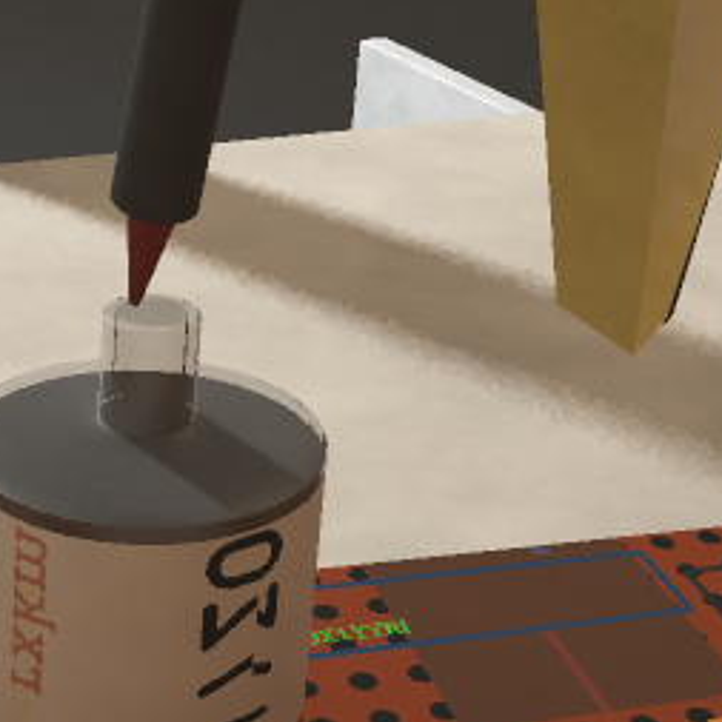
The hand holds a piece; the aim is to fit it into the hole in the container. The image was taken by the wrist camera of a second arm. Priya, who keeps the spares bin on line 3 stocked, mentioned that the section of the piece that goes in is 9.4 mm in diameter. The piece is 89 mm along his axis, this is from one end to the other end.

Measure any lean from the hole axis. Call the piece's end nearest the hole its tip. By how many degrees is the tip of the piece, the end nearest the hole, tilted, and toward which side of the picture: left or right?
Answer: 7° to the left
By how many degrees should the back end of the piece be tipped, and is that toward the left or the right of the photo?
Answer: 7°, toward the left.
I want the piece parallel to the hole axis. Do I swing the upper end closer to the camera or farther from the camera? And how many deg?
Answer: farther, 4°
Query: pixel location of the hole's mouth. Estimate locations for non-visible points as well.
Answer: (152,311)
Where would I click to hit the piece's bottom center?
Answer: (134,303)
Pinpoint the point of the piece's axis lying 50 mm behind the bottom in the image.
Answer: (186,40)
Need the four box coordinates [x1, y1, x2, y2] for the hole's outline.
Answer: [116, 297, 188, 326]
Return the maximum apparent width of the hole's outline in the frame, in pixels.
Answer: 73 px
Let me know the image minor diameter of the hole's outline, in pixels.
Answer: 29 px
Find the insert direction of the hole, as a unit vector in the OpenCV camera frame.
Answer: [-0.10, 0.94, 0.32]
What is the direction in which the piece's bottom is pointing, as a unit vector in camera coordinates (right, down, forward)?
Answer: [-0.22, 0.91, 0.36]
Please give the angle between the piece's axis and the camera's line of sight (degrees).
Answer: 63°
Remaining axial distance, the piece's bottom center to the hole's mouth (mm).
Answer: 0.3 mm
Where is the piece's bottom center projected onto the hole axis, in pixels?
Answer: (152,310)
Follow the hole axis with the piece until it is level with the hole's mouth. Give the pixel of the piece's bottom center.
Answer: (134,305)
